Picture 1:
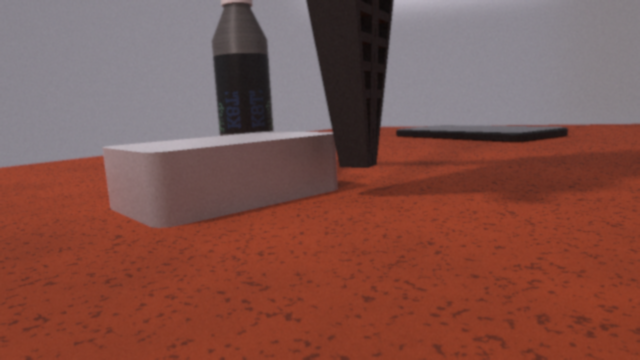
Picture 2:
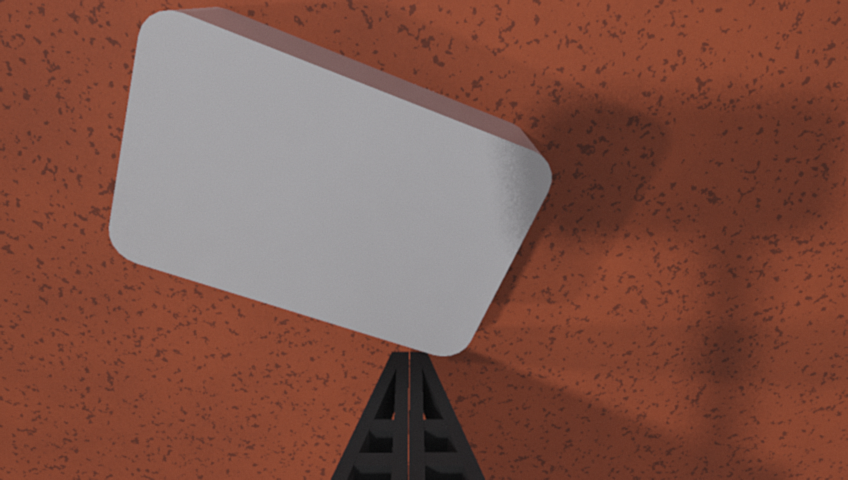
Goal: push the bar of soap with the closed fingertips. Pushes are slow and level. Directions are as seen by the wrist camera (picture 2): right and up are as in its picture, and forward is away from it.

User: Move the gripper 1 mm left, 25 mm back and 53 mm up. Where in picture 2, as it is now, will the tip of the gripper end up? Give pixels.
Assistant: (402, 166)

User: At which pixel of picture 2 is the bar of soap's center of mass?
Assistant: (334, 189)

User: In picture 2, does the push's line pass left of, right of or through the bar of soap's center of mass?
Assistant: Right of it

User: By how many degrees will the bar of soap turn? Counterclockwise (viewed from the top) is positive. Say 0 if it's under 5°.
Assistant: 39

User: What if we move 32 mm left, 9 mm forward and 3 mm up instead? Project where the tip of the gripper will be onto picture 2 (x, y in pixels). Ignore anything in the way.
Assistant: (303, 350)

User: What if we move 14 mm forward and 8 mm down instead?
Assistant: (410, 383)
